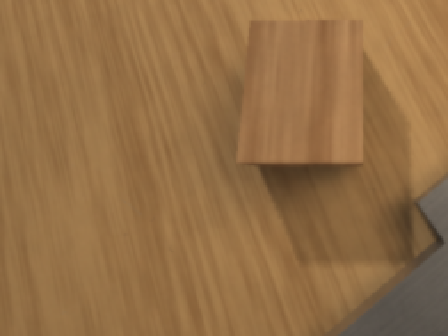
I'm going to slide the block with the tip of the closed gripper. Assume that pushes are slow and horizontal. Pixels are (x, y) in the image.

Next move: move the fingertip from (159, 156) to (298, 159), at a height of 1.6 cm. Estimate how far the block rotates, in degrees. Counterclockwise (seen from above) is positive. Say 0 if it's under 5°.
43
